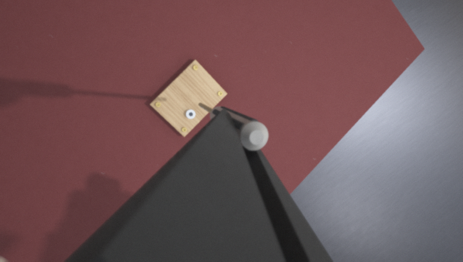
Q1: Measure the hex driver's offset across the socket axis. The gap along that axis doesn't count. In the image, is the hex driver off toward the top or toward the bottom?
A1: Top

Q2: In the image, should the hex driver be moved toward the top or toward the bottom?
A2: Bottom

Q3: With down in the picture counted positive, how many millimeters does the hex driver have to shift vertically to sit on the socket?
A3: 12.0 mm

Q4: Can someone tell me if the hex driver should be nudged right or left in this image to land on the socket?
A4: It should be nudged left.

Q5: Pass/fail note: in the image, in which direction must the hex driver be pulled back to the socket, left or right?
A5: Left

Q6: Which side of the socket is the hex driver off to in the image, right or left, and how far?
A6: Right, 5.4 mm
